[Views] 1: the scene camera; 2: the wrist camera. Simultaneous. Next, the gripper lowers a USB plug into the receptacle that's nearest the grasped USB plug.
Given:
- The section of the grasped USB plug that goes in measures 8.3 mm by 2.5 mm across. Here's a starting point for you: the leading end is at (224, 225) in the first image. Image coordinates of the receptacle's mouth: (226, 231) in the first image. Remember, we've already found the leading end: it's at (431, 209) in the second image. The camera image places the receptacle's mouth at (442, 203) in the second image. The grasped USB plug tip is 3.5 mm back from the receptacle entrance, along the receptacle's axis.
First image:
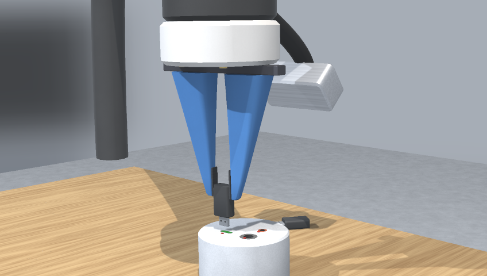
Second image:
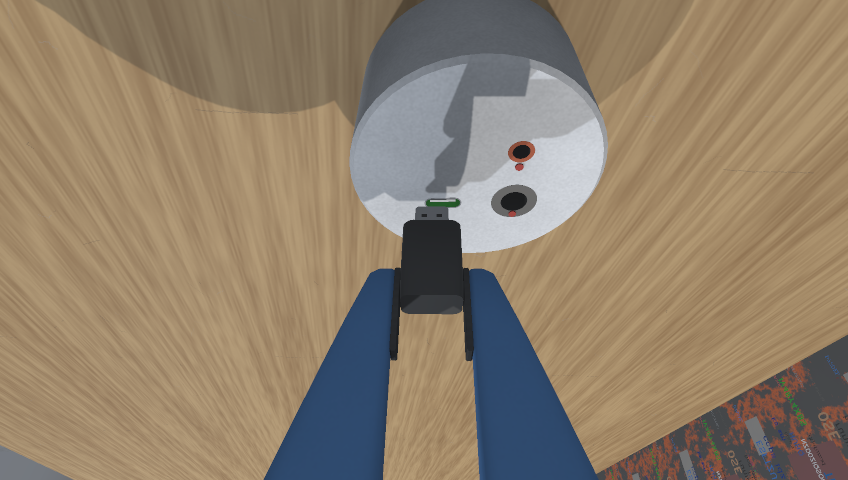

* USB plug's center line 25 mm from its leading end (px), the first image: (223, 189)
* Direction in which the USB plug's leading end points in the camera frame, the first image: [0.01, 0.99, 0.17]
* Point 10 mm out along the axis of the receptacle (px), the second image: (443, 232)
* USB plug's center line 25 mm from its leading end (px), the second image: (431, 293)
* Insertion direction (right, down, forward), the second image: [0.01, -0.77, 0.64]
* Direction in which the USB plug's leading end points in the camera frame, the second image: [0.01, -0.77, 0.64]
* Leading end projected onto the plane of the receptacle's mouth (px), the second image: (431, 199)
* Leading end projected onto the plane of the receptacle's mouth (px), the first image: (224, 230)
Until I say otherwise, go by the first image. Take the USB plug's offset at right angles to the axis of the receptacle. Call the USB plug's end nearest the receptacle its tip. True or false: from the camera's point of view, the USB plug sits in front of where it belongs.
False
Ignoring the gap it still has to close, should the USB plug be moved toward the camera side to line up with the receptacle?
Yes
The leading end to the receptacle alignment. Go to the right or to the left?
Right
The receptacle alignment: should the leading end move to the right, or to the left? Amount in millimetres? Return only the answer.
Right, 1.3 mm
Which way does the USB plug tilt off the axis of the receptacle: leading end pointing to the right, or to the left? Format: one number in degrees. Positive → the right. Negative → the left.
0.0
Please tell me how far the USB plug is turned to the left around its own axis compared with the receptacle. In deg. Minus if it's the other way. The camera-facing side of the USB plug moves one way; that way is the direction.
2.0
